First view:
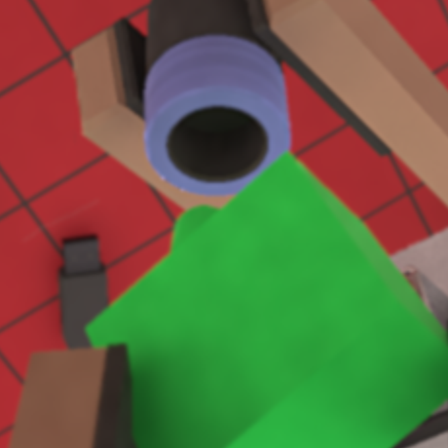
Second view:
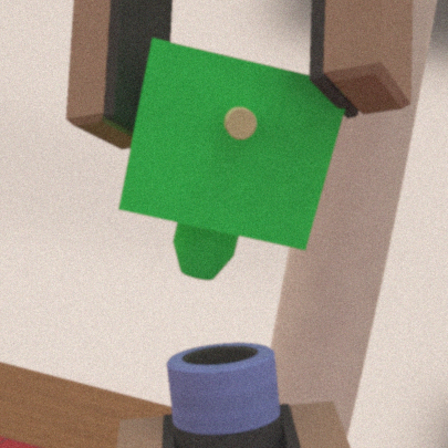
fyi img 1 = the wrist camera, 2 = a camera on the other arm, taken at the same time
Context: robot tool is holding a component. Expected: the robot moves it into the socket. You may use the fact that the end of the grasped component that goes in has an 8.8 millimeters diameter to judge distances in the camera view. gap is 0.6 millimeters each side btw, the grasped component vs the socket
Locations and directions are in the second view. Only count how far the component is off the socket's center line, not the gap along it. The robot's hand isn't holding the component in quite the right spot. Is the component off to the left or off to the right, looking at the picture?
It's off to the left.

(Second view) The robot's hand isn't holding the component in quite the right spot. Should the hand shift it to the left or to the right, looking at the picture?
It should shift it to the right.

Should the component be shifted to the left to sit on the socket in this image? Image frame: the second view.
No

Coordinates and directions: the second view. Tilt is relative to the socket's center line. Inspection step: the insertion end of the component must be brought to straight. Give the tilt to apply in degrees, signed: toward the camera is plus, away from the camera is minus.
8°

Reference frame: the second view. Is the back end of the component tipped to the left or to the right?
right

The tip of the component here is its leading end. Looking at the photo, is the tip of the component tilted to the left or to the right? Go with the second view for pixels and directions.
To the left.

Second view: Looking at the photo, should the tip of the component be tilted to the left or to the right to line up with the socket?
To the right.

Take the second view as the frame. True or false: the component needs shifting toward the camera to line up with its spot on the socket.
True
